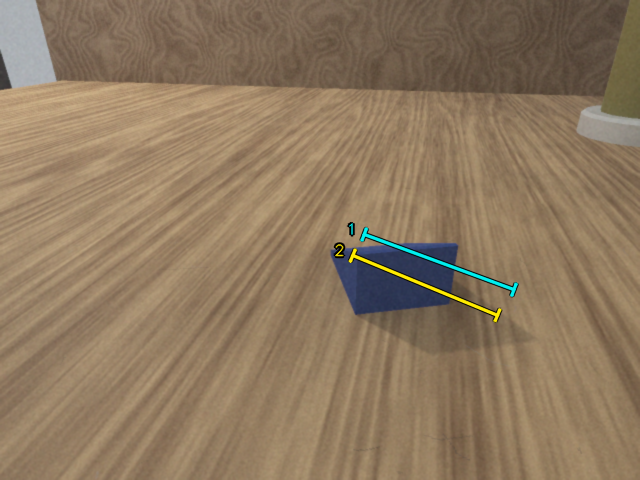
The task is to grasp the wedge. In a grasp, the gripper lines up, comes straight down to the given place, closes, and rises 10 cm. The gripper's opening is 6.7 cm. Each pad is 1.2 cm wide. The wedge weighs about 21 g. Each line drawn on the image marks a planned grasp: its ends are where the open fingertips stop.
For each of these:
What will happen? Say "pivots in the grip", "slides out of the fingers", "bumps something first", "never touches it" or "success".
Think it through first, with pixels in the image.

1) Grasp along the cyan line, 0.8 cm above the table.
Open fingertips: (364, 234) and (513, 289)
Way in: clear.
The fingers overlap it by 1.2 cm from their tips.
They meet a corner or a slope.
That's too steep for friction to hold.
Answer: slides out of the fingers
